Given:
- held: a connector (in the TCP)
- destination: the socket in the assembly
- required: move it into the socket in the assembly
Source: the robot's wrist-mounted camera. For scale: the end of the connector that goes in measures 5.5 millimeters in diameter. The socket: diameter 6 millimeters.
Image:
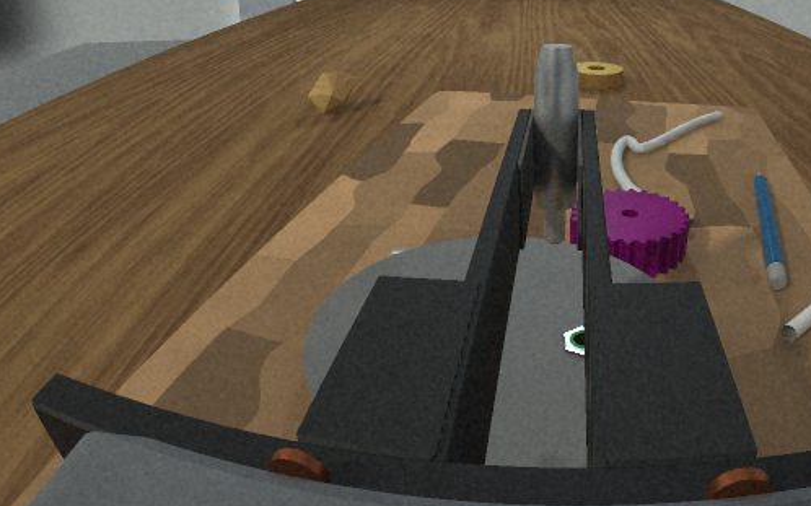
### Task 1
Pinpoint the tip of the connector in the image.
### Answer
(554, 240)
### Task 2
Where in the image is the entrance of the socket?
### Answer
(584, 339)
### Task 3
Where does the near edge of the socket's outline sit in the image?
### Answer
(584, 346)
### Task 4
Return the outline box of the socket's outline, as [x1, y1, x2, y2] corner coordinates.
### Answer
[573, 332, 595, 346]
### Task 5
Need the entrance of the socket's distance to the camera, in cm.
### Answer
16.7 cm
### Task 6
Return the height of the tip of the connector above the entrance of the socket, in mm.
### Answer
28.5 mm
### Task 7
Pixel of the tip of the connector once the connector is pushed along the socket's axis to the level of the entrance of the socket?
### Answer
(553, 326)
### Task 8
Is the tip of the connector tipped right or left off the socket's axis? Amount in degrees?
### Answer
Right, 1°
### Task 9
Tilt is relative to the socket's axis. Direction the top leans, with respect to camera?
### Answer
Away from the camera.
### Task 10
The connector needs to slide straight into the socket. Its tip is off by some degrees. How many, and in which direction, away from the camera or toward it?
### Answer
3 degrees, toward the camera.
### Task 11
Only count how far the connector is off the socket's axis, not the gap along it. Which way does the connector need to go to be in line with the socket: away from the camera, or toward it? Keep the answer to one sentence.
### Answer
It needs to go toward the camera.
